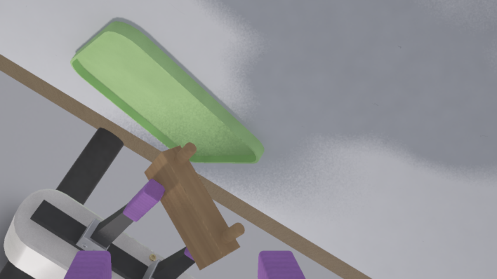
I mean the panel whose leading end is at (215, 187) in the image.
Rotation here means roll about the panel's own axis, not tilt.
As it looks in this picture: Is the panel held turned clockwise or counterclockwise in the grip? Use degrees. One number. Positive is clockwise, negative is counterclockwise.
31.7
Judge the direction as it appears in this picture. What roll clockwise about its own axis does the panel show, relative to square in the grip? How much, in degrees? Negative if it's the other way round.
31.7
